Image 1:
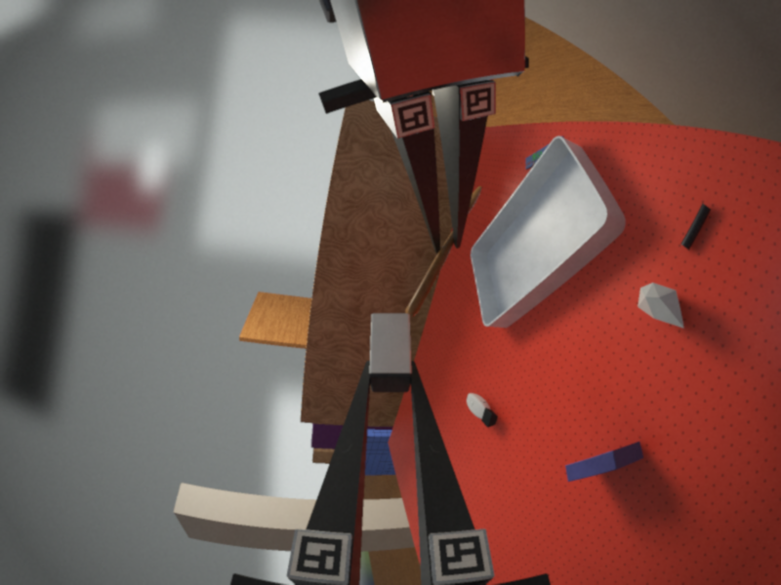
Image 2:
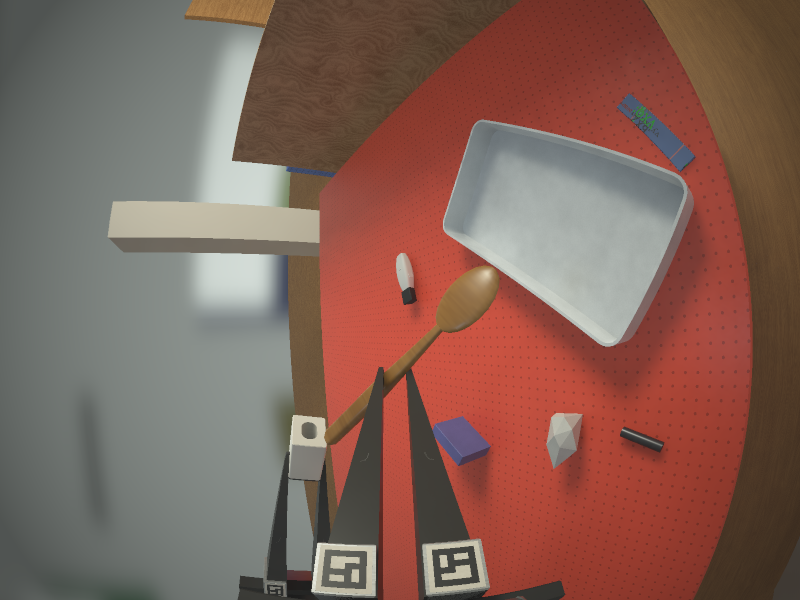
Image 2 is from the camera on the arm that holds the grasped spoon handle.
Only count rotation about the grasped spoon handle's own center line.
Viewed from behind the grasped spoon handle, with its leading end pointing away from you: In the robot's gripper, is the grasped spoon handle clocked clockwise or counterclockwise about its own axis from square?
counterclockwise
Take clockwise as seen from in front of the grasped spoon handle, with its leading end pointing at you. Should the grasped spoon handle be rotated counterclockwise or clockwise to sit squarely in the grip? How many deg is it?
34 degrees counterclockwise
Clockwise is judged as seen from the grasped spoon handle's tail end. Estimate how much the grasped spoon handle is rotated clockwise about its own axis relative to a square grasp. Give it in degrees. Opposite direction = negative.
-34
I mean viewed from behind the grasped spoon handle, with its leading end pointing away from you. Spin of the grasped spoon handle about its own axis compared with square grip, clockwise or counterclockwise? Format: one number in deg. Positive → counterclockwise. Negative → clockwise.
34
